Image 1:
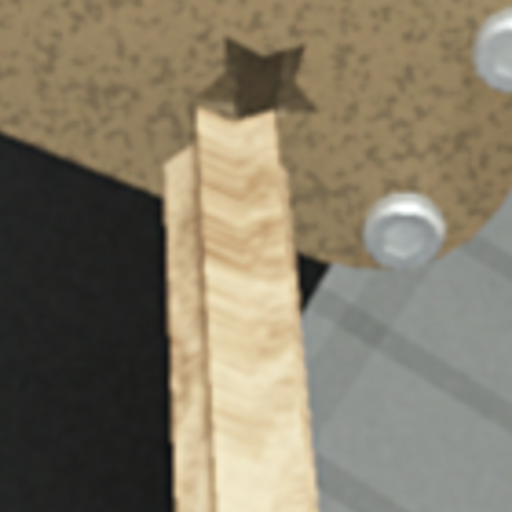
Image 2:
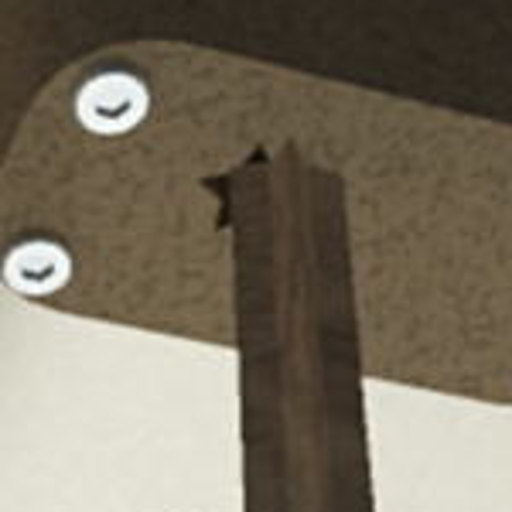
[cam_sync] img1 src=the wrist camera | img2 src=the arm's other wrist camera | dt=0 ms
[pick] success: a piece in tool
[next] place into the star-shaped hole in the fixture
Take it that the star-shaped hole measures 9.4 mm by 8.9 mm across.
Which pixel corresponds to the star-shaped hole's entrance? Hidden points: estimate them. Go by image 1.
(258, 88)

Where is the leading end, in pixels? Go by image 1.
(228, 152)

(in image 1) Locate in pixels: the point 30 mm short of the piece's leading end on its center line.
(246, 432)

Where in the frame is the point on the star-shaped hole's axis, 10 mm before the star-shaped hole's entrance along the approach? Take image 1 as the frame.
(247, 164)

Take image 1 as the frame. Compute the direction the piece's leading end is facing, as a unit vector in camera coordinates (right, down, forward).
[0.05, -0.72, 0.69]

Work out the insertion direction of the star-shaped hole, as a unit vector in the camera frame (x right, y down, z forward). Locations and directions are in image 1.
[0.17, -0.68, 0.71]

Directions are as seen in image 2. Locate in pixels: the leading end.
(283, 185)

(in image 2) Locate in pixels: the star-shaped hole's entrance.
(253, 192)

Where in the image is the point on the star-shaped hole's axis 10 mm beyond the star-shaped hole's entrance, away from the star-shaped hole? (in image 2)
(273, 274)

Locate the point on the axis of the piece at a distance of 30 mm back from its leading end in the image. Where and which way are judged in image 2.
(301, 446)

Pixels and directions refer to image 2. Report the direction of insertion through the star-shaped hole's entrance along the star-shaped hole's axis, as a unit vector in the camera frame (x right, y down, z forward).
[-0.08, -0.75, 0.66]

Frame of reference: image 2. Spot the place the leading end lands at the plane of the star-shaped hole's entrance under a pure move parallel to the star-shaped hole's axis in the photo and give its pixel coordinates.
(276, 157)

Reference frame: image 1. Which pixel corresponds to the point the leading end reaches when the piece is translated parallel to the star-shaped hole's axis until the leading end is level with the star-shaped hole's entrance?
(232, 126)

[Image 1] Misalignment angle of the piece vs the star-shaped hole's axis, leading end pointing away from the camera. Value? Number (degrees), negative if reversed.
-2

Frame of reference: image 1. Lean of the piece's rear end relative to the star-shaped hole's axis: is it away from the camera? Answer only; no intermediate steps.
Yes

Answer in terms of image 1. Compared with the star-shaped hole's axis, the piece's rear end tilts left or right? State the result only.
Right

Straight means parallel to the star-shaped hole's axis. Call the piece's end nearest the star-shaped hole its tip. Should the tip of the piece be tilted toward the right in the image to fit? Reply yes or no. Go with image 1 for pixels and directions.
yes

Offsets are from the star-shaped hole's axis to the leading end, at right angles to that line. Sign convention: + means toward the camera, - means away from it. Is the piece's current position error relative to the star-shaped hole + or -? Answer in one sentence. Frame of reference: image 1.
The error is -.
